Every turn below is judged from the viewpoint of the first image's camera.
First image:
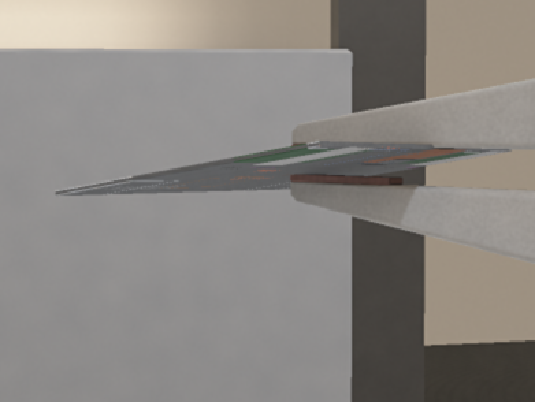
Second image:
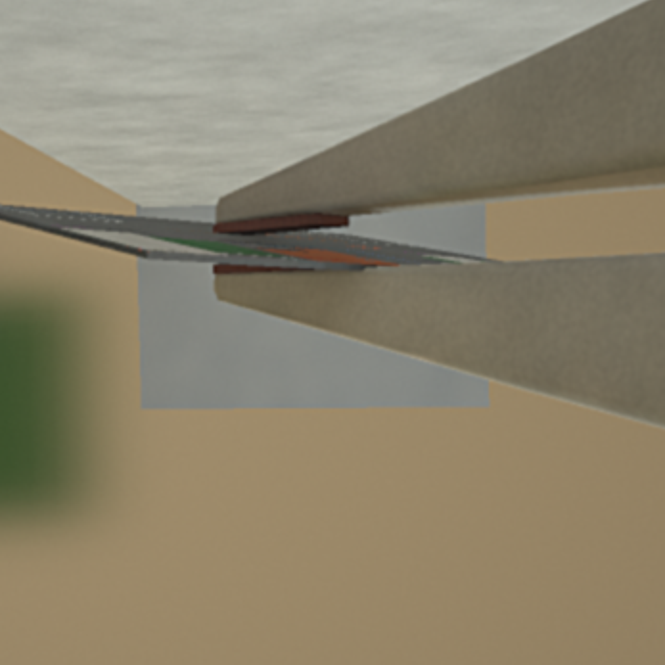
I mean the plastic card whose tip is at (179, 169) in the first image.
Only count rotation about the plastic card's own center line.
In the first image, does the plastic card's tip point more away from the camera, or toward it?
toward
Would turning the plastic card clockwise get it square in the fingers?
yes
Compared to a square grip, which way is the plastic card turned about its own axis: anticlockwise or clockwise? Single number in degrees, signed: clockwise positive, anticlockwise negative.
-11
